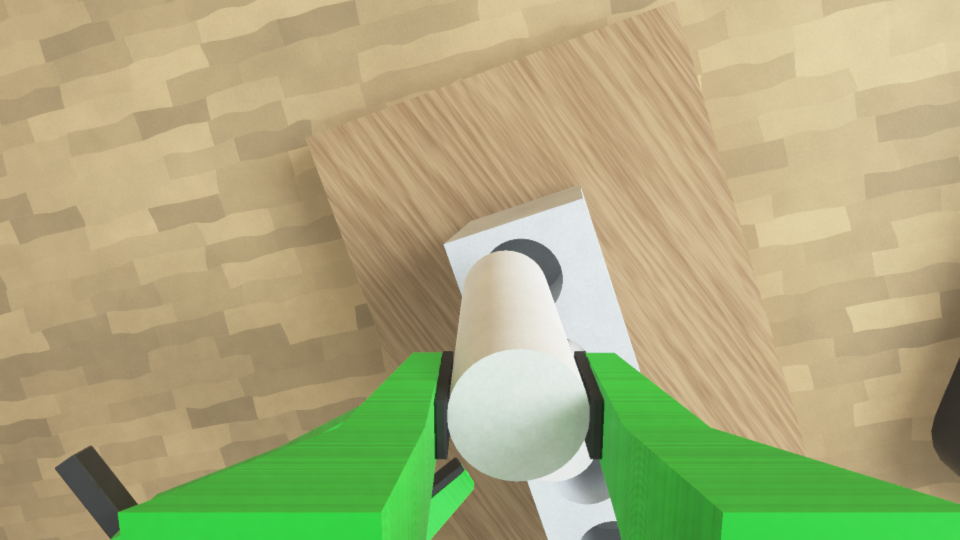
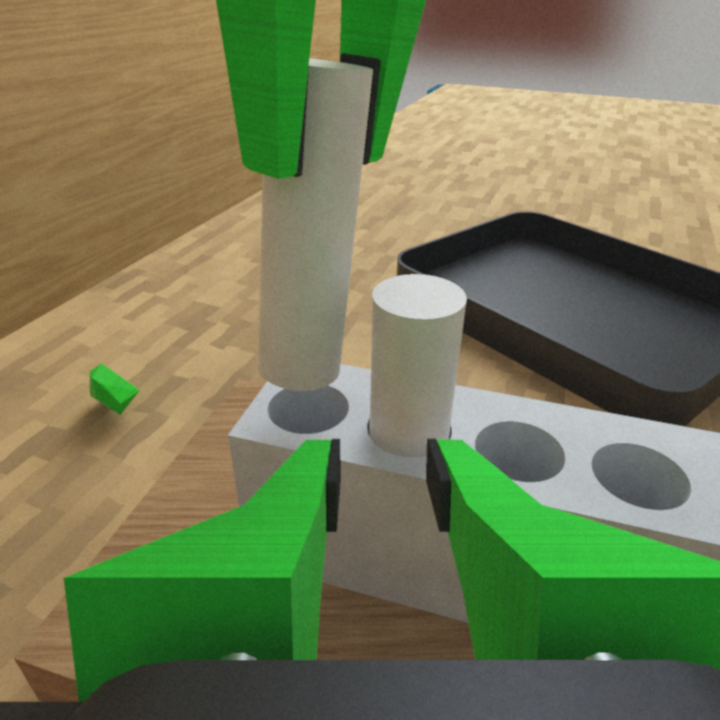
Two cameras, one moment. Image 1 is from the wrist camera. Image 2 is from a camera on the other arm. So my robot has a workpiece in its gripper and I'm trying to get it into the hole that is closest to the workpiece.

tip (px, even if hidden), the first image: (505, 291)
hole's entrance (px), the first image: (521, 279)
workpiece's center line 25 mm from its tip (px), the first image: (507, 316)
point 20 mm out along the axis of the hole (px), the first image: (516, 293)
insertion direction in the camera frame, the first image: [0.12, -0.18, 0.98]
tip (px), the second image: (298, 370)
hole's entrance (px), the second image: (308, 406)
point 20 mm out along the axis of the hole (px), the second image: (305, 355)
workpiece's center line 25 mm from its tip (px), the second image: (304, 295)
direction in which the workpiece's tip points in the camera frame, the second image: [-0.11, 0.86, 0.50]
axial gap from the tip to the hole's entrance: 16.6 mm
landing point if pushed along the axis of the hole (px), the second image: (301, 412)
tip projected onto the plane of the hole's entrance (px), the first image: (510, 279)

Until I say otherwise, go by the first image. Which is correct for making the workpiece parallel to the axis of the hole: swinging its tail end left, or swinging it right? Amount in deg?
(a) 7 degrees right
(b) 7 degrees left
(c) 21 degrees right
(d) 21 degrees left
b

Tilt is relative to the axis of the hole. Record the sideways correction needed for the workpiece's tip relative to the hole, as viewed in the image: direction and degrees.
Right, 7°

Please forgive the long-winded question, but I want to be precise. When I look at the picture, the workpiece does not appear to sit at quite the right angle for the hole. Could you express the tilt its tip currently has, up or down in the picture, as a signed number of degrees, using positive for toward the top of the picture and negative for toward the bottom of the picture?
+2°

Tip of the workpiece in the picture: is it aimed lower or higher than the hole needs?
higher

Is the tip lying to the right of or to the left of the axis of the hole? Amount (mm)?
3.7 mm left

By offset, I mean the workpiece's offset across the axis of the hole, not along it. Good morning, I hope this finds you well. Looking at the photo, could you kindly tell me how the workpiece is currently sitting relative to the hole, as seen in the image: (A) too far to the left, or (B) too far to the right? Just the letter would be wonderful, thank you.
A

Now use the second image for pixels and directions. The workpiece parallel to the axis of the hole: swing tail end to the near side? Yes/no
yes

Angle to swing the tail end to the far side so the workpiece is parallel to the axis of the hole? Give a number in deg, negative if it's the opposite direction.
-4

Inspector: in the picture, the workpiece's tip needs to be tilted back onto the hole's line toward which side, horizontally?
Right

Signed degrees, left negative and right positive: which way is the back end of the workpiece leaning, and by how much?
+6°
